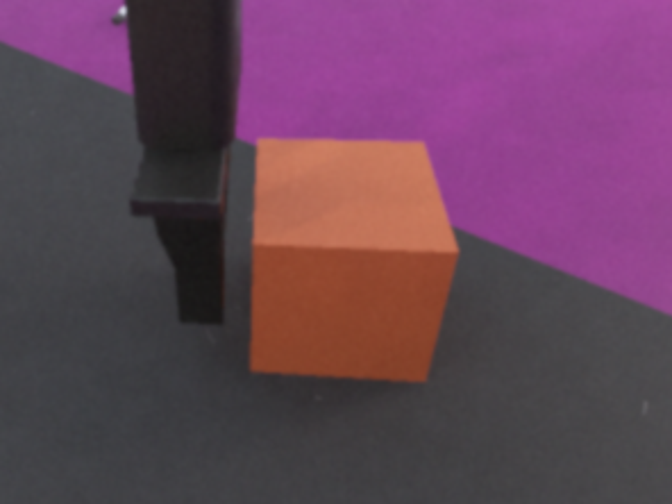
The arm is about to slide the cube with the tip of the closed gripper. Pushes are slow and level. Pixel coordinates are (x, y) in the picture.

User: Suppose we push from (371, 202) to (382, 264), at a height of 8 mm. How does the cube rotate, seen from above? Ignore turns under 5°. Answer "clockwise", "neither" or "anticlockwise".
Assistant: clockwise
